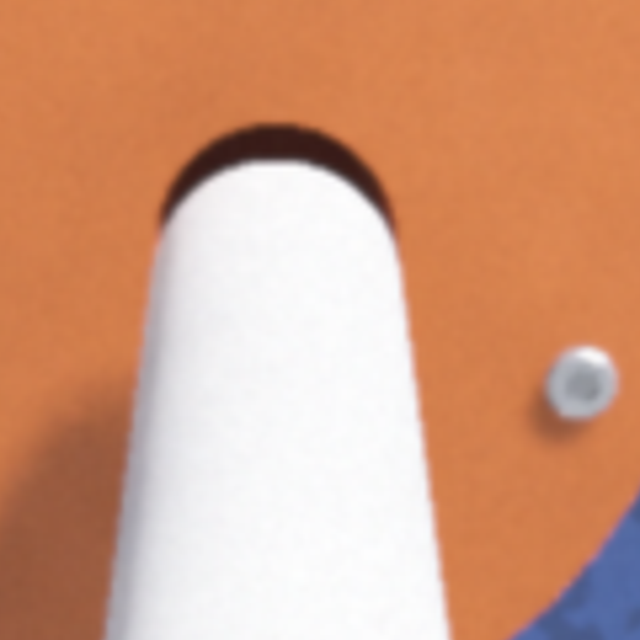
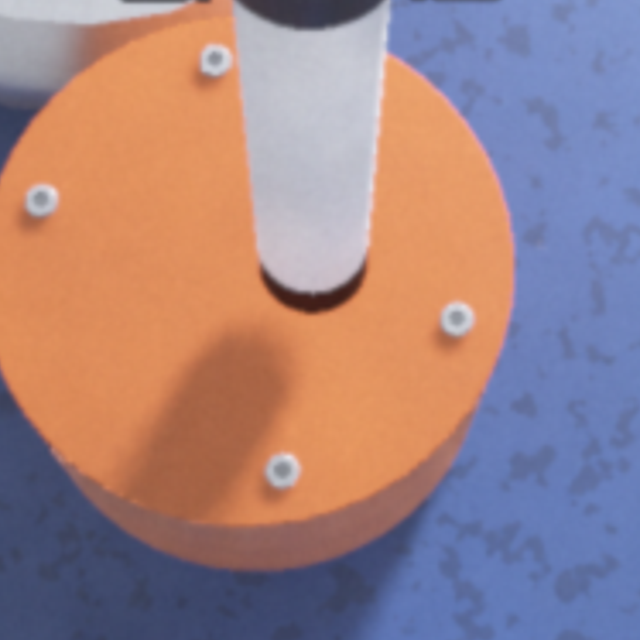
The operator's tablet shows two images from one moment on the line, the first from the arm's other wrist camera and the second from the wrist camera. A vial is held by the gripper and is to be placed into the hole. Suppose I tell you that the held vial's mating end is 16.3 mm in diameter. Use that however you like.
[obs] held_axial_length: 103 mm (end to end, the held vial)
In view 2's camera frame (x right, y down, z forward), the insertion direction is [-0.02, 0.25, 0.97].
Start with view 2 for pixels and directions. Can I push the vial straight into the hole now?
Yes. It's lined up and straight, so guide it straight in.
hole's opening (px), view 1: x=276, y=245
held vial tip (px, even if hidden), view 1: x=274, y=283
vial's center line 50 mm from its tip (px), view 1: x=275, y=573
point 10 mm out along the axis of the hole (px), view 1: x=276, y=288
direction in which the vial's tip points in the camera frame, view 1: [0.00, -0.49, 0.87]
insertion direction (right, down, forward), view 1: [0.00, -0.49, 0.87]
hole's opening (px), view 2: x=313, y=260
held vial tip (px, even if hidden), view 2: x=312, y=240
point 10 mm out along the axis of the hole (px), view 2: x=312, y=240
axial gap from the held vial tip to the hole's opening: 9.5 mm
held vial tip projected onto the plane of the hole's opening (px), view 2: x=312, y=259
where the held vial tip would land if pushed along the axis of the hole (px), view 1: x=275, y=242
